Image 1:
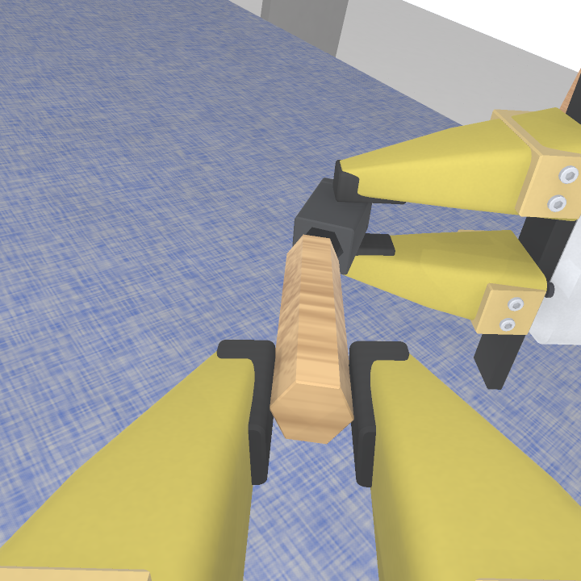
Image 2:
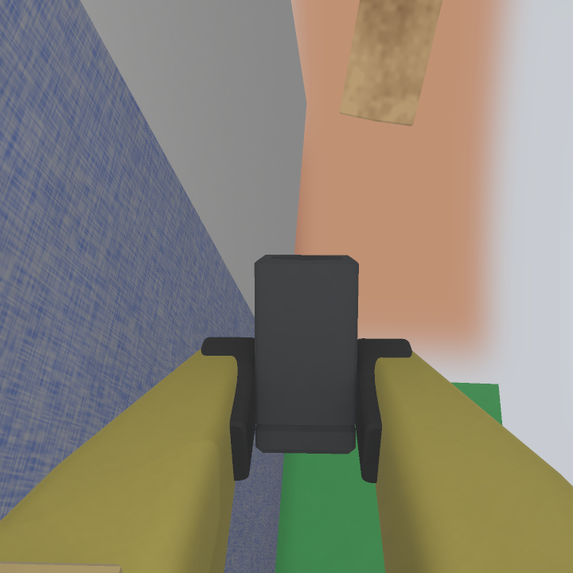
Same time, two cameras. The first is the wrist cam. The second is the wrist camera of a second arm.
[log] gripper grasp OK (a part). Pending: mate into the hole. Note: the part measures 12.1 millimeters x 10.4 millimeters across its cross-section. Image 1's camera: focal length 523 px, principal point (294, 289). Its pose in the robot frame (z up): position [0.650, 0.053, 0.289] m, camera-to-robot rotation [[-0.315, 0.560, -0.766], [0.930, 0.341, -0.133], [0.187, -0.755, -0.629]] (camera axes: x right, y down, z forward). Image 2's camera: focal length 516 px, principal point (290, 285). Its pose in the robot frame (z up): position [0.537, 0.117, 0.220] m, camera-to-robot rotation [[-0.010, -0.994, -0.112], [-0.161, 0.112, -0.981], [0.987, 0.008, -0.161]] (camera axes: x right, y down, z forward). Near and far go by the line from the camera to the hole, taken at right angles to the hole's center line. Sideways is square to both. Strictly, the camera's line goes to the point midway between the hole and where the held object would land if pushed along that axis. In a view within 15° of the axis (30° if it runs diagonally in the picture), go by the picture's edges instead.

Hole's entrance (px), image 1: (321, 247)
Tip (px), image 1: (312, 257)
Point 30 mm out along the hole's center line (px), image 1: (285, 311)
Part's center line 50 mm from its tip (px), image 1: (311, 396)
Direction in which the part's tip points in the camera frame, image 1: [0.03, -0.46, 0.89]
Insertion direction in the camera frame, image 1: [0.31, -0.55, 0.77]
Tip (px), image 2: (374, 118)
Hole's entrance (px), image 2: (306, 257)
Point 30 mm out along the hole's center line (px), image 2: (307, 56)
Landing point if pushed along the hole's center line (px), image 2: (371, 259)
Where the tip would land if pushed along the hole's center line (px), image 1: (335, 217)
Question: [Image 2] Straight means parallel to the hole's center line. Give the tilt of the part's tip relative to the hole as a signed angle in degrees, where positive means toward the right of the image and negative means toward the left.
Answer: -10.2°
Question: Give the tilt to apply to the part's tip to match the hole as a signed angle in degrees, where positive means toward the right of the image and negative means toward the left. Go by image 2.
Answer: +10.2°
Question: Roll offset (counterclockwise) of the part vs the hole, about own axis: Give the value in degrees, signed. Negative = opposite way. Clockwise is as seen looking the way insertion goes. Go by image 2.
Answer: -2.6
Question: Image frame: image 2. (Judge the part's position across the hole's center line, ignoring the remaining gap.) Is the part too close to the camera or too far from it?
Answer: Too close
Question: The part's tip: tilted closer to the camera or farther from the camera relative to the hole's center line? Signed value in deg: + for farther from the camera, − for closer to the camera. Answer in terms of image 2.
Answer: 15.1
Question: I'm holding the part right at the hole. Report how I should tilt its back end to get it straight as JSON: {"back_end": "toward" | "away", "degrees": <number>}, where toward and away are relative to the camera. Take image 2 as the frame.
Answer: {"back_end": "away", "degrees": 15.1}
